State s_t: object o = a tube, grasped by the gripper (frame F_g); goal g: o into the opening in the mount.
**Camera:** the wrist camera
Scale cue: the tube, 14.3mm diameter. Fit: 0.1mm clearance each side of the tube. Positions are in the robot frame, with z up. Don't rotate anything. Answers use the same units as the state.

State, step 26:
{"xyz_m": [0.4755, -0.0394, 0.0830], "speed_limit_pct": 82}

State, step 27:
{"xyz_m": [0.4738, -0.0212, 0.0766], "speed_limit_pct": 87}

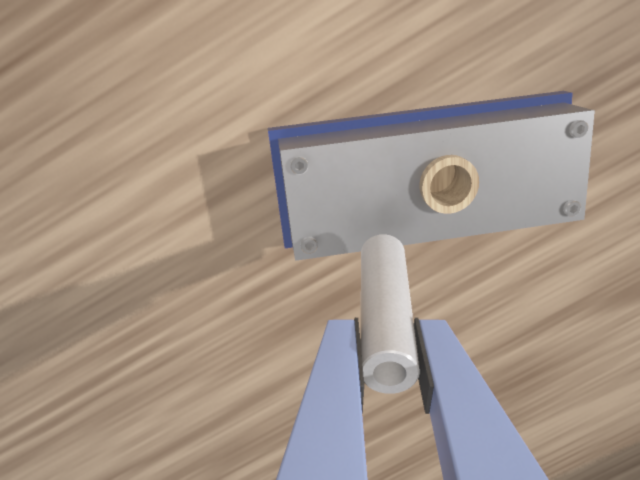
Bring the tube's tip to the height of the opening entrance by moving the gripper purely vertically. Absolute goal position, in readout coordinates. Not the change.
[0.4738, -0.0212, 0.0668]
